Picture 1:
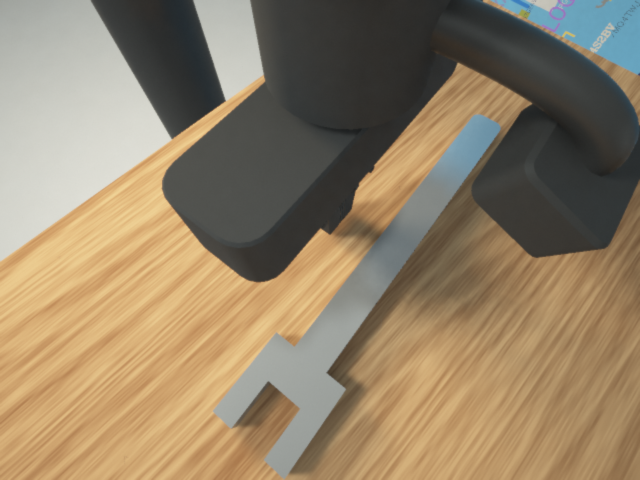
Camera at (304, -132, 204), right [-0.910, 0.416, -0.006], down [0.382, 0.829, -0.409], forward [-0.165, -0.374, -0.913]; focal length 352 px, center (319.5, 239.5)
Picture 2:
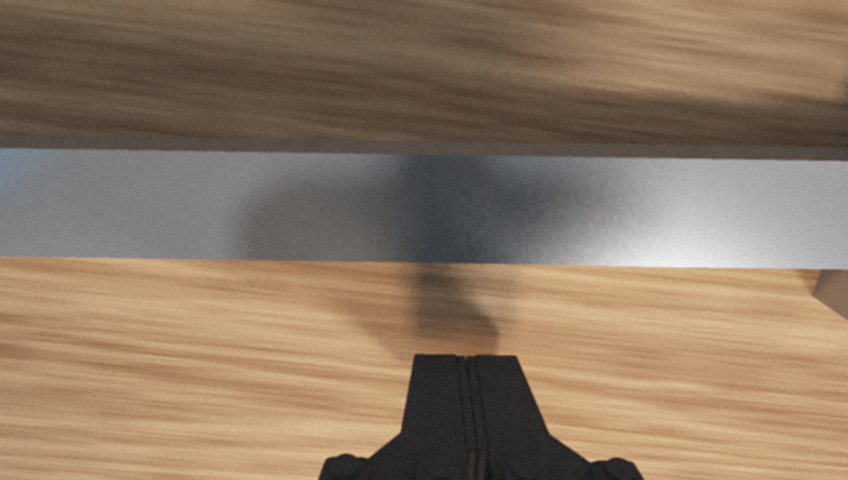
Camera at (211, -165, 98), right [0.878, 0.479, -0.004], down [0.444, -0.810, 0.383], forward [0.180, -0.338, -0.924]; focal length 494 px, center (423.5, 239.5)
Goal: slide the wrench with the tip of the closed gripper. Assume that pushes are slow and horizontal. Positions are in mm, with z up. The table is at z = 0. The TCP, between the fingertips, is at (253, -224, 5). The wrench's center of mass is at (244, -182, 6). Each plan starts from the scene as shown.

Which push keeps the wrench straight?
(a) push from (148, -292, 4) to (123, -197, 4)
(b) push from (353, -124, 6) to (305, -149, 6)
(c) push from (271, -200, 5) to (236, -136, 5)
(b)

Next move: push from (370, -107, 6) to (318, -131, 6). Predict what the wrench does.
It slides along with almost no turn.
